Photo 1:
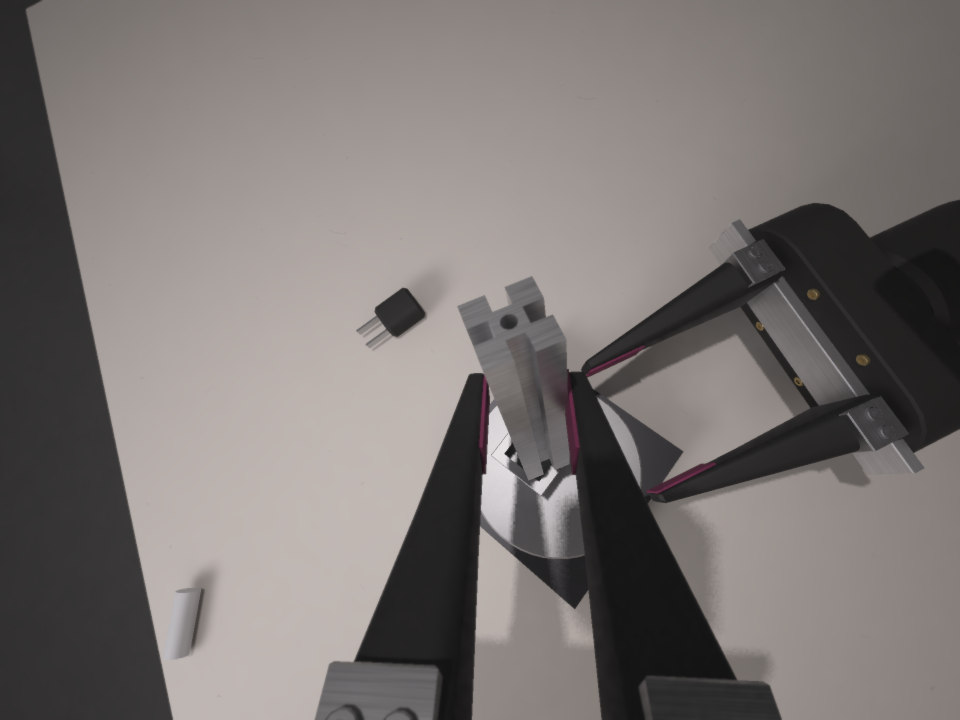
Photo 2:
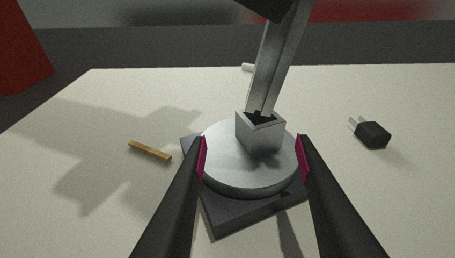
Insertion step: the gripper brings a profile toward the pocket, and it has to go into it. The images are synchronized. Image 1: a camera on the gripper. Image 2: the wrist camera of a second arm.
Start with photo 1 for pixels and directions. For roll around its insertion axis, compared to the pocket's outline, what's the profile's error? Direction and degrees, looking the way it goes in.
Clockwise 30°

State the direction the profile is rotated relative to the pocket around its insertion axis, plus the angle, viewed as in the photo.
clockwise, 30°

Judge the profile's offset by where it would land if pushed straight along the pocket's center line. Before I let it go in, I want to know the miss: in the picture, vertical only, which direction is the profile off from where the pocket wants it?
Down

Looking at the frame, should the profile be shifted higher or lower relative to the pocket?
Higher

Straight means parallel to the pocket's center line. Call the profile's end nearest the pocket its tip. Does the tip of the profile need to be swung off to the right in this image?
No.

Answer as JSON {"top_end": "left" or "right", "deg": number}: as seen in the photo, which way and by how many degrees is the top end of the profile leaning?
{"top_end": "left", "deg": 3}

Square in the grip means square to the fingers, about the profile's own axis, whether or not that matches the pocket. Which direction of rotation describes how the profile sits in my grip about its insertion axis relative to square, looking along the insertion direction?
Counterclockwise

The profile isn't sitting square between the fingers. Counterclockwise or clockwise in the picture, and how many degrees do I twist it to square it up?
Clockwise, 21°

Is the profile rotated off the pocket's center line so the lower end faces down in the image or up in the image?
Down
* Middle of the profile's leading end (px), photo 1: (540,452)
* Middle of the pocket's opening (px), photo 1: (534,449)
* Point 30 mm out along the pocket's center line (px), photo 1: (532,444)
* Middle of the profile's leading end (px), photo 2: (257,107)
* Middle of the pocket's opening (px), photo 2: (259,115)
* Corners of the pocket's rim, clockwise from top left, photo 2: (242,112), (264,106), (278,119), (254,125)
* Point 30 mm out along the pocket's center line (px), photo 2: (262,81)
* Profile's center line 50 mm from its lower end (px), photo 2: (278,42)
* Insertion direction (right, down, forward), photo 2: [0.02, 0.79, 0.61]
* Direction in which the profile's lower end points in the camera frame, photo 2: [-0.17, 0.75, 0.64]
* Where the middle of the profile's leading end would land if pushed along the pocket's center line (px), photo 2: (256,116)
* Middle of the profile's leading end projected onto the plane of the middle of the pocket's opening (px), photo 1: (540,453)

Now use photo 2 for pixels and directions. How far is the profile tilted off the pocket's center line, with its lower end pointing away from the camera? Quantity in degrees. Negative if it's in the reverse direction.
1
